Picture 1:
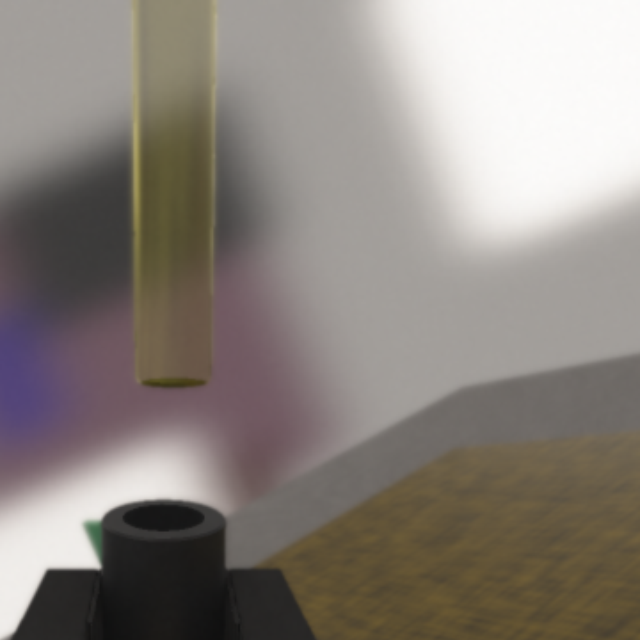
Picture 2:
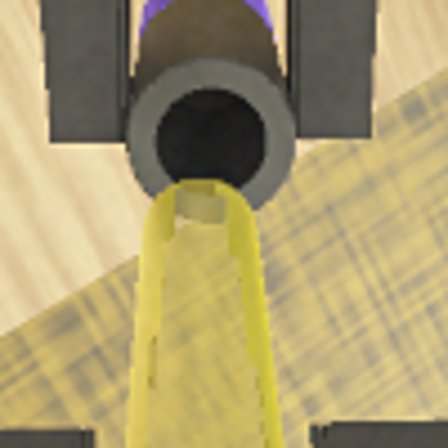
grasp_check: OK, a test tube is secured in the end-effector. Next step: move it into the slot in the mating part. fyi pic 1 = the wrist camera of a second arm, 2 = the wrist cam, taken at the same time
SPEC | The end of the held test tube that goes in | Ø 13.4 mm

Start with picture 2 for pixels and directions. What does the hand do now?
Move the test tube 1.6 mm right and 4.9 mm up in the image. Then slide it straight in.

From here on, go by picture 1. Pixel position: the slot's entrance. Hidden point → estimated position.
(163, 517)

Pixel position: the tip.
(173, 382)

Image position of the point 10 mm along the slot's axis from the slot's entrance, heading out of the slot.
(163, 461)

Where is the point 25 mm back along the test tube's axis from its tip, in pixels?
(173, 235)

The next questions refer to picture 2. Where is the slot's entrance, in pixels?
(211, 142)

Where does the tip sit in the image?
(199, 231)

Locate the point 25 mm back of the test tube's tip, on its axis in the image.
(201, 301)

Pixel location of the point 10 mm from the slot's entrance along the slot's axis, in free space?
(212, 162)

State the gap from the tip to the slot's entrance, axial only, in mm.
23.0

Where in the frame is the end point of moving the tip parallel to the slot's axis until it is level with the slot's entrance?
(198, 179)

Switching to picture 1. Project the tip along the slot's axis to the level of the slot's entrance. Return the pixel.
(173, 508)
